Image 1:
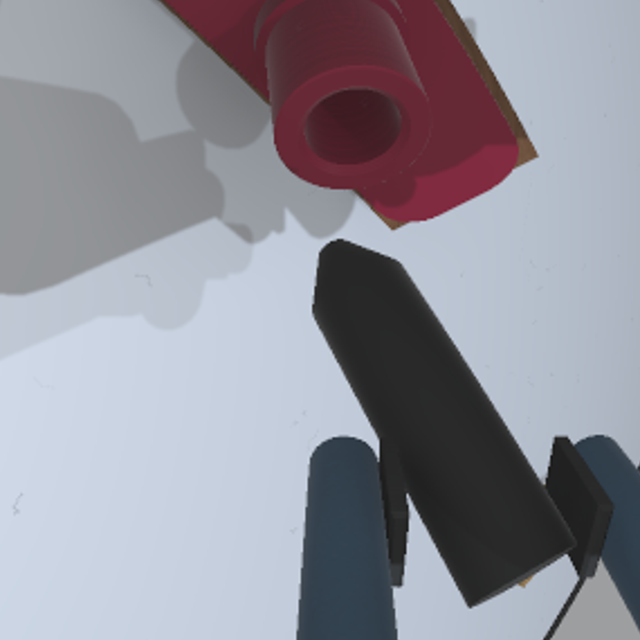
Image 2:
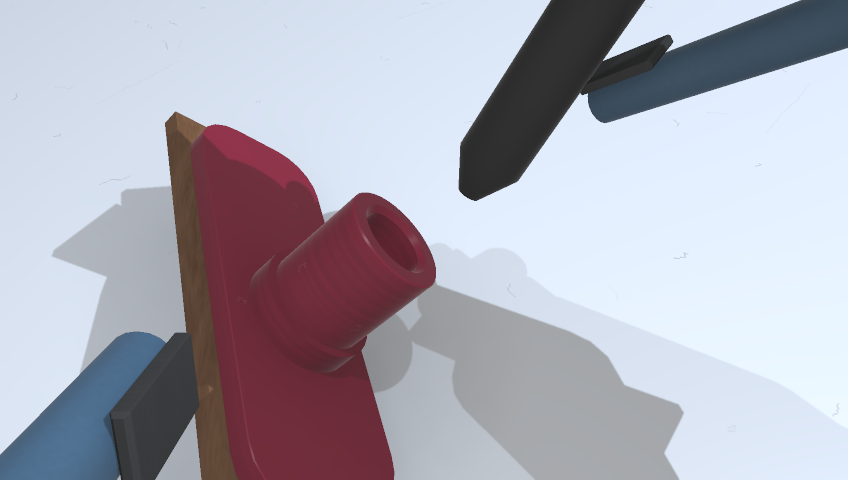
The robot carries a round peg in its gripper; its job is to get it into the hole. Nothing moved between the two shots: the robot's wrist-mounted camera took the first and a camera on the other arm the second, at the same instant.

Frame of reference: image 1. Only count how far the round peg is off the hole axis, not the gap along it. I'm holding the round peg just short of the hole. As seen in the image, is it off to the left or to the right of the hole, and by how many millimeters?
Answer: To the left, 6.8 mm

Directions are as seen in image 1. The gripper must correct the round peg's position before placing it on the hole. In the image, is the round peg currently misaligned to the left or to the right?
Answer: To the left

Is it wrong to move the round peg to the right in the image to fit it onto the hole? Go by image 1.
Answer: No

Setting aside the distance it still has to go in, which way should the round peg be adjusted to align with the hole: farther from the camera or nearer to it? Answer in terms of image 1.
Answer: Nearer

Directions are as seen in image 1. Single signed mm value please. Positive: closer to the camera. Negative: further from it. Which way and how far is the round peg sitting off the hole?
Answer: -9.3

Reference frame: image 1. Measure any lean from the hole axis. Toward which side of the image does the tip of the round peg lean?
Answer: Left

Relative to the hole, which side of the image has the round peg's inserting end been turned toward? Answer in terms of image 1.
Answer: Left
